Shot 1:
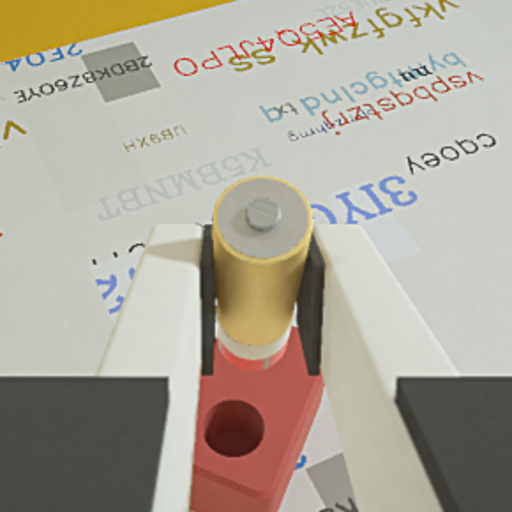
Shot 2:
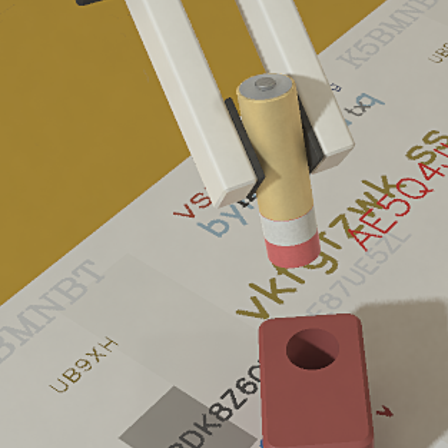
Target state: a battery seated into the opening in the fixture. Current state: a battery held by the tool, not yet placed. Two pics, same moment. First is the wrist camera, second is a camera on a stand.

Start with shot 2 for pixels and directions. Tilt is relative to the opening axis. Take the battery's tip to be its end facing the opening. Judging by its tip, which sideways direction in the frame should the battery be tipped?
Left
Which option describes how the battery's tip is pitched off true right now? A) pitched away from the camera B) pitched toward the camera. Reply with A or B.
B
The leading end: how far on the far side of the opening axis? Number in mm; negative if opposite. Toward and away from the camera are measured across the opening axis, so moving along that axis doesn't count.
-1.3
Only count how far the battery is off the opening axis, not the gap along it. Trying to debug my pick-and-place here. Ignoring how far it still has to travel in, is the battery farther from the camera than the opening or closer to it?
Closer
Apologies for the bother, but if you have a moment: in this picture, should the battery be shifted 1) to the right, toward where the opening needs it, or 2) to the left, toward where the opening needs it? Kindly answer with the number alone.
1
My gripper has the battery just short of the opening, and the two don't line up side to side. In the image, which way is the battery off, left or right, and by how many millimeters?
Left, 3.3 mm
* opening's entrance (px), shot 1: (233, 427)
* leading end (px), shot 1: (252, 338)
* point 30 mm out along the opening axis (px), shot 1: (234, 369)
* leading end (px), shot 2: (294, 253)
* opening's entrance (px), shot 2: (312, 348)
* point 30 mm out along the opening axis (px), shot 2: (308, 281)
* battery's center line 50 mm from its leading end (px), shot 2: (265, 86)
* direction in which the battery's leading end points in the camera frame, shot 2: [0.07, 0.77, 0.63]
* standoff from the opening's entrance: 43.0 mm
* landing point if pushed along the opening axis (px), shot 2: (301, 353)
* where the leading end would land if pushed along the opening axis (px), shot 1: (247, 428)
